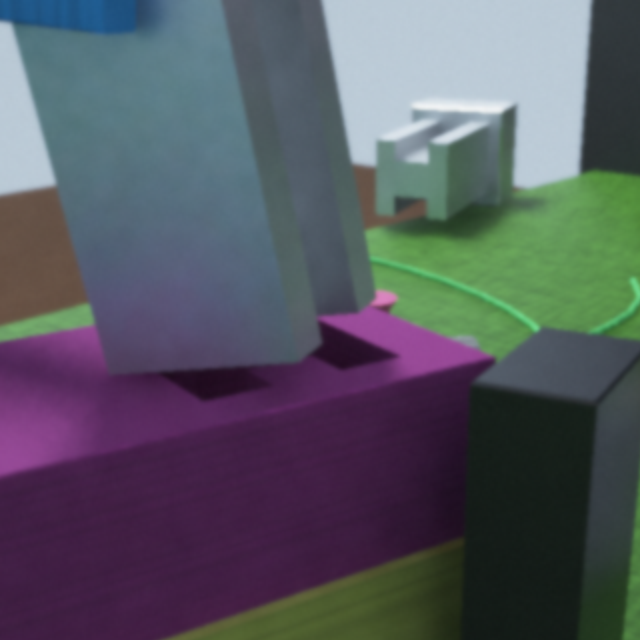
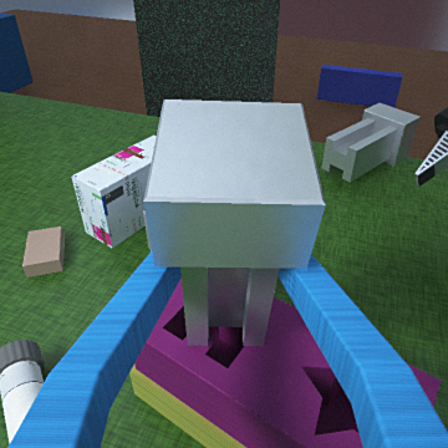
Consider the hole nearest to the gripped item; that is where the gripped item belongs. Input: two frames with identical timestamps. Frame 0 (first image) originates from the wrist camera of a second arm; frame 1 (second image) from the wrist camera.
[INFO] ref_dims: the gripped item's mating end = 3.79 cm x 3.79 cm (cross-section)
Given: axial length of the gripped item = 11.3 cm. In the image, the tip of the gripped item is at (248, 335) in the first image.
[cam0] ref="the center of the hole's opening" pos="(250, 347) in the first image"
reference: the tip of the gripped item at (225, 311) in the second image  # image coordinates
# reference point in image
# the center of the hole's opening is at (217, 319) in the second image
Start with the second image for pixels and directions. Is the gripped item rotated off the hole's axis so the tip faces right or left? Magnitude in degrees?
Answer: 1.2° left
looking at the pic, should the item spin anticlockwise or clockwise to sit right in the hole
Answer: clockwise
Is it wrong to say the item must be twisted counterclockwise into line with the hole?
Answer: Yes
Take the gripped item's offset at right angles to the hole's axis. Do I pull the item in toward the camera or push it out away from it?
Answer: Pull it in toward the camera, 1.8 mm.
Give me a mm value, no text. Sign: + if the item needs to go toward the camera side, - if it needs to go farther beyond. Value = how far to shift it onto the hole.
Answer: 1.8
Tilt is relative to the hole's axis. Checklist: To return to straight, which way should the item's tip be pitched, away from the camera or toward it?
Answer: The tip should be pitched 10.5° toward the camera.
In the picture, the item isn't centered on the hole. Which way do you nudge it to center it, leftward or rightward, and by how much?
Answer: Leftward, 4.3 mm
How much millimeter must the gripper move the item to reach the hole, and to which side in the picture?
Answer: 4.3 mm to the left
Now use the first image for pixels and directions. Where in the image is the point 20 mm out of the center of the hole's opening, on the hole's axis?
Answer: (246, 244)
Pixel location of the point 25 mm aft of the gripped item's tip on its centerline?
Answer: (218, 201)
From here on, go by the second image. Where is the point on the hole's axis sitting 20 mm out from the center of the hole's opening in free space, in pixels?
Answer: (217, 293)
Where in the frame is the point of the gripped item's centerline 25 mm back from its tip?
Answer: (227, 286)
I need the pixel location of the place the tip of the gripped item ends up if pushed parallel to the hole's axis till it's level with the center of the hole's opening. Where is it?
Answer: (225, 316)
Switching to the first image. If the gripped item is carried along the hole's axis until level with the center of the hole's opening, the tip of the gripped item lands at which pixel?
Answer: (249, 355)
